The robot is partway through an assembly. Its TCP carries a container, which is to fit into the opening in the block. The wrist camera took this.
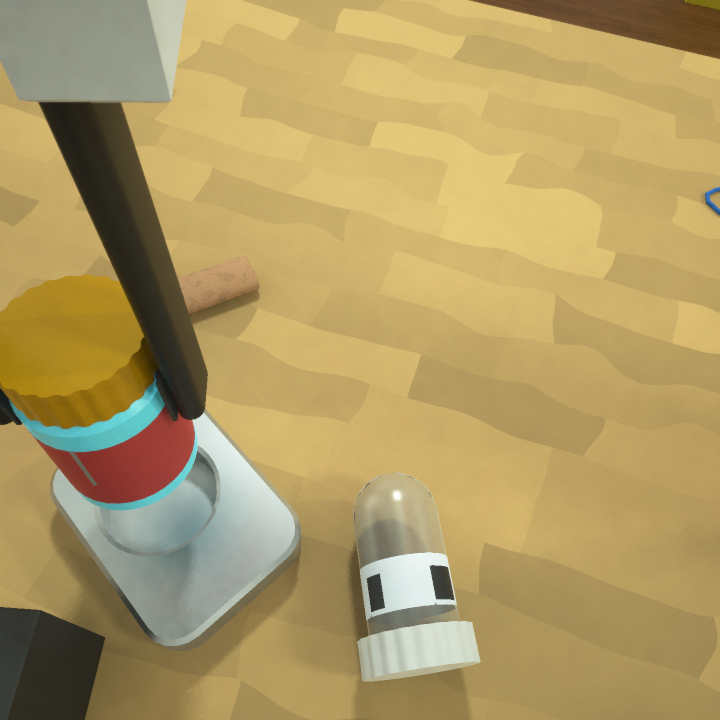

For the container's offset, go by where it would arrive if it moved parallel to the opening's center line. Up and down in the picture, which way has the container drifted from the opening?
Up
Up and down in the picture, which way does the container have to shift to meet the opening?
Down
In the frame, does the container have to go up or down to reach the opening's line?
It has to go down in the frame.
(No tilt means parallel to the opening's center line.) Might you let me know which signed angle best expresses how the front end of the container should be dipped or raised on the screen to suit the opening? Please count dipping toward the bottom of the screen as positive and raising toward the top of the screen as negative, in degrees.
-6°
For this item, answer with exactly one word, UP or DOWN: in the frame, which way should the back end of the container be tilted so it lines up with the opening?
DOWN
